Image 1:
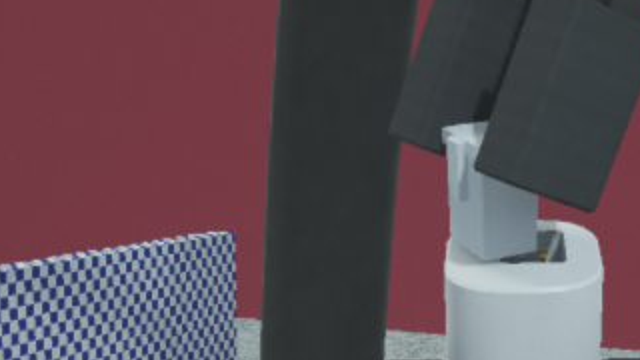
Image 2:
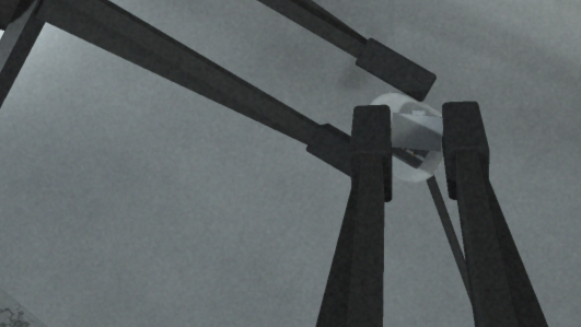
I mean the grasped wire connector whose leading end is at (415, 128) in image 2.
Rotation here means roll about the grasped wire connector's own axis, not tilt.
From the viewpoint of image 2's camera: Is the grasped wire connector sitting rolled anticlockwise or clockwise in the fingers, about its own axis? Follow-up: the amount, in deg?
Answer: 8° clockwise
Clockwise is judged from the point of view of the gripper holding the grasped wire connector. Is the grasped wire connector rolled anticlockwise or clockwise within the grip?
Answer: clockwise
